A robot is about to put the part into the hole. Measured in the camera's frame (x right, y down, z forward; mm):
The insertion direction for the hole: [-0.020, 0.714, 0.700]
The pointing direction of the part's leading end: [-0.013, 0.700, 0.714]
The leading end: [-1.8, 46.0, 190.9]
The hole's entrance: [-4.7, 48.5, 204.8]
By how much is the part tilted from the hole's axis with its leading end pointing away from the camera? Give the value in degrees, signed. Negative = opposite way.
1.2
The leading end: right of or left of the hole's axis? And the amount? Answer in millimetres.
right, 3 mm
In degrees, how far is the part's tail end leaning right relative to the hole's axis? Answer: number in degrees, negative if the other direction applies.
-0.4
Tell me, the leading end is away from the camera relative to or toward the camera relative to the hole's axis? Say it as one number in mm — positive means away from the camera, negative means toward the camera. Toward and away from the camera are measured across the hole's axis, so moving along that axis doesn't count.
-8
